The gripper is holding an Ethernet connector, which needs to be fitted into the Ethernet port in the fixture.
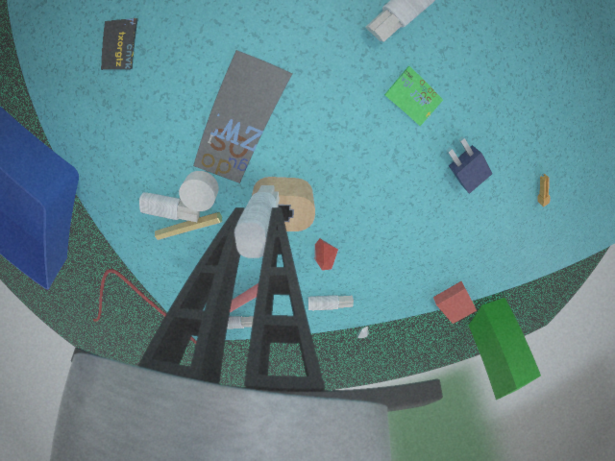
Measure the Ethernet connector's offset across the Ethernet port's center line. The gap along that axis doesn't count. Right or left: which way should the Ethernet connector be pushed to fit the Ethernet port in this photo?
It should be pushed to the right.

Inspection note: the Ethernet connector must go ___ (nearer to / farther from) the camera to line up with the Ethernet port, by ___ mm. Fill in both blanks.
Farther from, 22.7 mm

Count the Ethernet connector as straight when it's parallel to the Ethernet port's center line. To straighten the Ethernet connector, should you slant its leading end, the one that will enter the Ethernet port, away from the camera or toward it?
toward

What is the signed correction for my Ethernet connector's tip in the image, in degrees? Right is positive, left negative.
-5.1°
